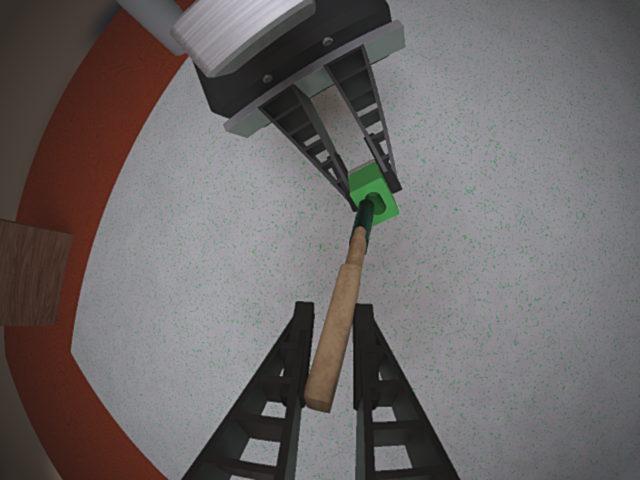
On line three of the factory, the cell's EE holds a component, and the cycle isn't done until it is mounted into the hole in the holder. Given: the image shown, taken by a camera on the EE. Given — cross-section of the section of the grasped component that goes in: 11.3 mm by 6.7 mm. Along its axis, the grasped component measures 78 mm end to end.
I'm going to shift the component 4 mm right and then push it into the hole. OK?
No. Swing the component's back end 15° right and 6° toward the camera, pivoting on its tip. Turn it 31° counterclockwise, as seen from its back end. Then make that move, and push it straight in.
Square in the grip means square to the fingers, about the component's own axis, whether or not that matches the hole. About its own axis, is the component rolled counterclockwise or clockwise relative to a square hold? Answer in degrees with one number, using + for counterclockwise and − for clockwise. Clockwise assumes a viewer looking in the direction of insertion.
1
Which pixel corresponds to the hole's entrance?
(375, 203)
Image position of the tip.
(366, 209)
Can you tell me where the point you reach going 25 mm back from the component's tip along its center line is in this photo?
(356, 254)
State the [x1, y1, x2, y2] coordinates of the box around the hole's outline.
[364, 191, 386, 215]
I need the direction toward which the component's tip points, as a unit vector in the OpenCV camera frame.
[0.26, -0.70, 0.67]
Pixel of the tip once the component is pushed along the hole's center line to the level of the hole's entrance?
(365, 205)
